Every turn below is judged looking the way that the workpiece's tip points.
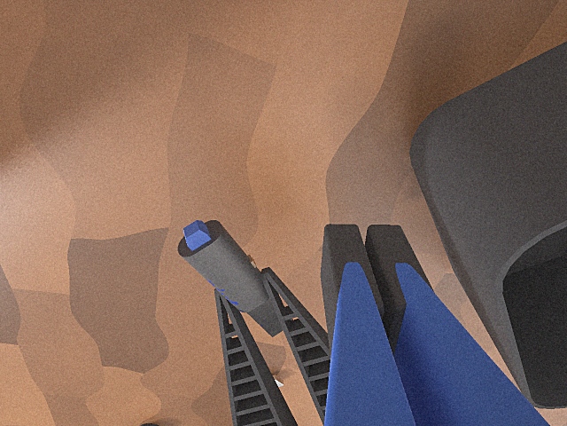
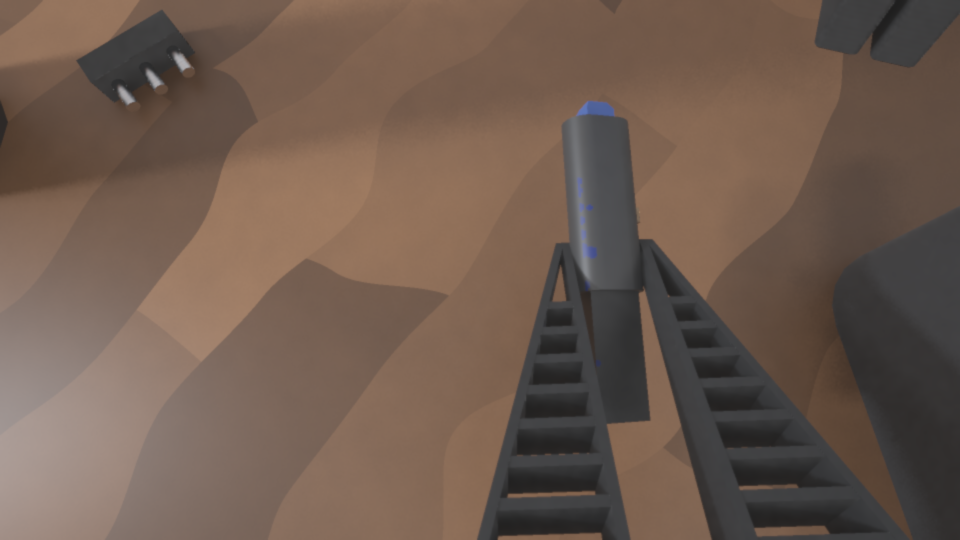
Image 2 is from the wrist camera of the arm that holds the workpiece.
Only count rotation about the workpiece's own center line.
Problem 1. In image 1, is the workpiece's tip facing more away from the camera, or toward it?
toward
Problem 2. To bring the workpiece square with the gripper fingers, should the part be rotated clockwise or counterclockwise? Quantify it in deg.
17° counterclockwise
